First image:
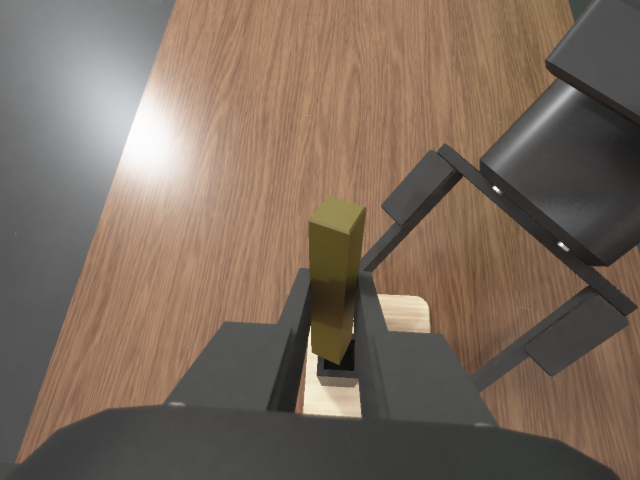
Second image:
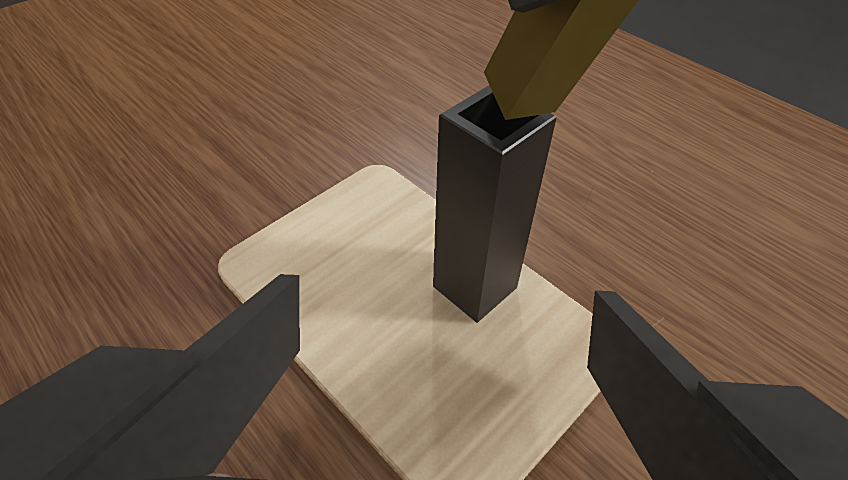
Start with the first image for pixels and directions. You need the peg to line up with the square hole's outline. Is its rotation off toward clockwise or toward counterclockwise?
It's off toward clockwise.

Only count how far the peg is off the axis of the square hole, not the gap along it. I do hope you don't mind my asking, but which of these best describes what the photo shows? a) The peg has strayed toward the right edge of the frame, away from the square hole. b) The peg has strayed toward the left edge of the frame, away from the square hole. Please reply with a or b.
b

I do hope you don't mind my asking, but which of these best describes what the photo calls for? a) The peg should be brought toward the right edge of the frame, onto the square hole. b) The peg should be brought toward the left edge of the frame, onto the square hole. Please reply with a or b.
a

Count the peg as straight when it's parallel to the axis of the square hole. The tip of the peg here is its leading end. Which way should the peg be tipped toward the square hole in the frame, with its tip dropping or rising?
rising

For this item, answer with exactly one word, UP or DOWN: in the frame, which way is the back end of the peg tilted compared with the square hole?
UP

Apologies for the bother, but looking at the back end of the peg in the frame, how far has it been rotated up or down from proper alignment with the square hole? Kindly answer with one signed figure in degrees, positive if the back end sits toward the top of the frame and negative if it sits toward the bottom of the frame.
+21°

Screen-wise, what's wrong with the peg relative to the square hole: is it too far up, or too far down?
It's too far up on the screen.

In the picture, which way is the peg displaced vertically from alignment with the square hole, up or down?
Up

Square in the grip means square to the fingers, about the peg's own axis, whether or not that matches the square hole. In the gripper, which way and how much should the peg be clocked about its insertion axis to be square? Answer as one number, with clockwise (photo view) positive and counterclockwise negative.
-22°

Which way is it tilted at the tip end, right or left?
left
